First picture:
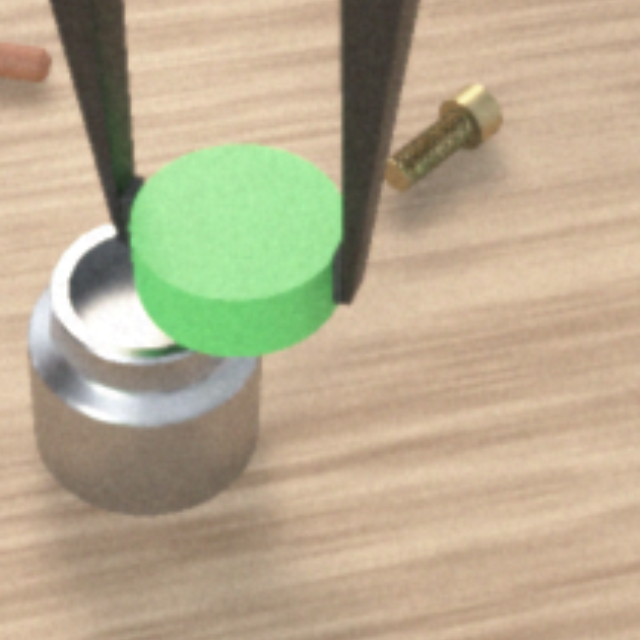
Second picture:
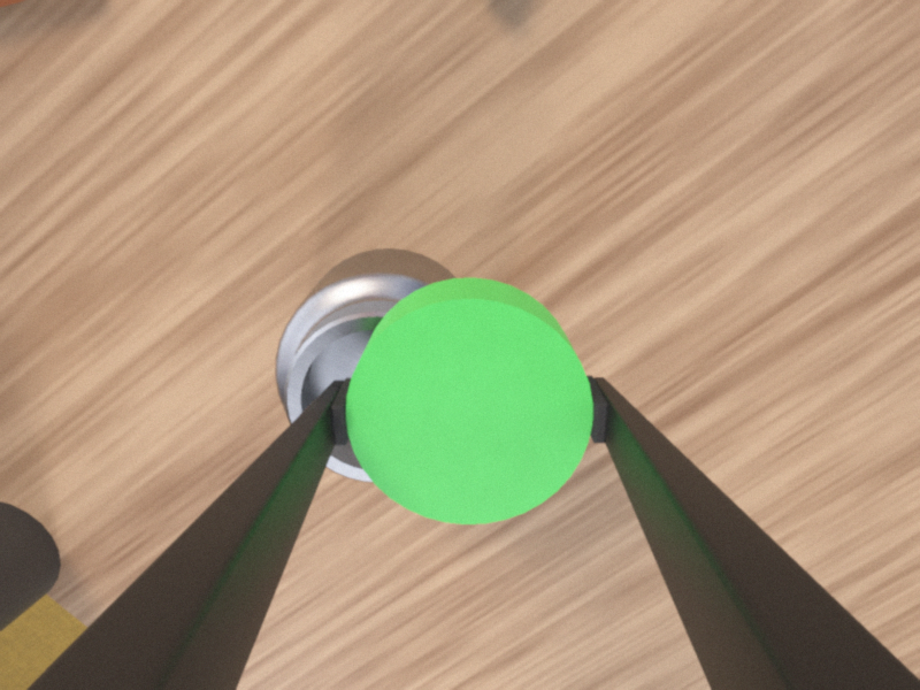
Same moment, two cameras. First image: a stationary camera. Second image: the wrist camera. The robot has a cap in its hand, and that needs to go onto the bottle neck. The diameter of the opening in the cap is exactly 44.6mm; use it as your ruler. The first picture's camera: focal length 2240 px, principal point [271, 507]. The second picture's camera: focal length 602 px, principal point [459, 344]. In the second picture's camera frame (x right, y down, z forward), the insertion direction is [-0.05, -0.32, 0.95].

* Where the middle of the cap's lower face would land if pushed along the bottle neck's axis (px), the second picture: [467, 373]
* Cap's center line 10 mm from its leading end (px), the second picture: [468, 400]
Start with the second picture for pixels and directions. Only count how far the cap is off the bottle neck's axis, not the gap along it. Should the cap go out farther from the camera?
Yes
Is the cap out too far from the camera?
No
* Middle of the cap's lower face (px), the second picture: [468, 382]
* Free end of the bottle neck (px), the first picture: [144, 287]
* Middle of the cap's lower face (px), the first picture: [240, 278]
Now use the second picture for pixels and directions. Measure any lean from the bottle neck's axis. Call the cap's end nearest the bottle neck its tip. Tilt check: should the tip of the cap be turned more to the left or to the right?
left
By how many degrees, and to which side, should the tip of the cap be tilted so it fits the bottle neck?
3.5° to the left
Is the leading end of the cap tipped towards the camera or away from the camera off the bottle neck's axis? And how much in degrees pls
0.1° away
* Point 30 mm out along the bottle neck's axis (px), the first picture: [143, 195]
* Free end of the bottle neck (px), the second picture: [378, 403]
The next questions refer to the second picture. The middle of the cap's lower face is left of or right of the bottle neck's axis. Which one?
Right
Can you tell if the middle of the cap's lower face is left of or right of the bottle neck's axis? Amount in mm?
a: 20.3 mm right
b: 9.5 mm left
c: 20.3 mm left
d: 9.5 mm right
a
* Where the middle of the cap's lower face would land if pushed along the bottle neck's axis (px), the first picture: [239, 294]
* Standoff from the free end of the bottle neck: 5.3 mm
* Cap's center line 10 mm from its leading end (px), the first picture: [239, 247]
